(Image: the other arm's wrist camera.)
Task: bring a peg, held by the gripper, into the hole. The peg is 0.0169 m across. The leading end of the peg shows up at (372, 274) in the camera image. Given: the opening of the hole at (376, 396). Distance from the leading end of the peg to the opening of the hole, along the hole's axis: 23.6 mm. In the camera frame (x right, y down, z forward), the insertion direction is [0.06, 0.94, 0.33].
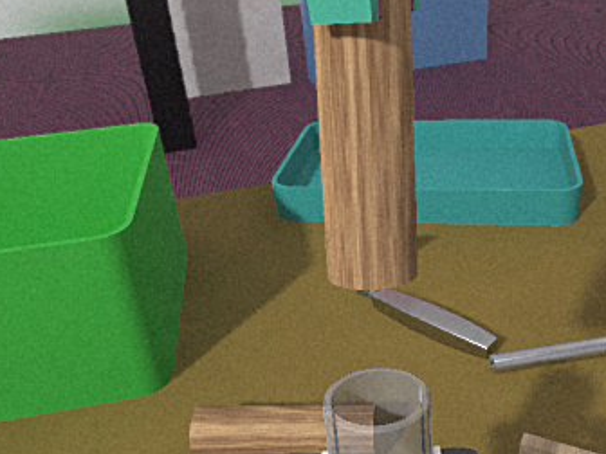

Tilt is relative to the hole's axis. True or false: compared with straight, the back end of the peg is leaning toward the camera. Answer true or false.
false

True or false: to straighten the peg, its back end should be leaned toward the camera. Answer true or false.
true

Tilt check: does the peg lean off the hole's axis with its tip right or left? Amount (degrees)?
2° left

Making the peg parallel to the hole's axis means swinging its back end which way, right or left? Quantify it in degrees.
2° left

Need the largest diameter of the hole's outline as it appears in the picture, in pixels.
92

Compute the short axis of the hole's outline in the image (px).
54

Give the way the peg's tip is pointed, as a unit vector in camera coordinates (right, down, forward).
[0.04, 0.97, 0.23]

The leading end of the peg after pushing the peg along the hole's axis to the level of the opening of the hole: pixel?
(380, 381)

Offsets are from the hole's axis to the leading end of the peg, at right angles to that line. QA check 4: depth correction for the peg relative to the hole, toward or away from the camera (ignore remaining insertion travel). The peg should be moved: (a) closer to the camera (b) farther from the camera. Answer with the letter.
a

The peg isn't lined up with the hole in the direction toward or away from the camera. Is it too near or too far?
Too far

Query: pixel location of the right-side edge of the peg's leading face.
(417, 272)

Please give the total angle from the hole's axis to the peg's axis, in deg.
6
